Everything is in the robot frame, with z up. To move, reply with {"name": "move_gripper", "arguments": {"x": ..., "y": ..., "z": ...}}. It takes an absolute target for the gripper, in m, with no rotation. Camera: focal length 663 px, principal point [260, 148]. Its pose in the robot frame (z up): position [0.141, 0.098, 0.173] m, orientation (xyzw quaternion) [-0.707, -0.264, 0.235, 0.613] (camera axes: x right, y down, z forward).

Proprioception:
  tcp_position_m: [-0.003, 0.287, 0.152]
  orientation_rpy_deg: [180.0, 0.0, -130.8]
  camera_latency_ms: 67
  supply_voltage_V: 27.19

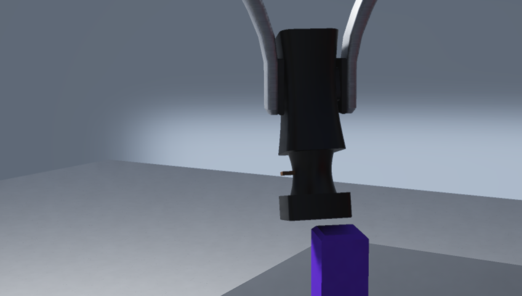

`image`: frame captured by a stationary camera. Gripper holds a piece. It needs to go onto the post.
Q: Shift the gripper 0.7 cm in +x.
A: {"name": "move_gripper", "arguments": {"x": 0.004, "y": 0.287, "z": 0.152}}
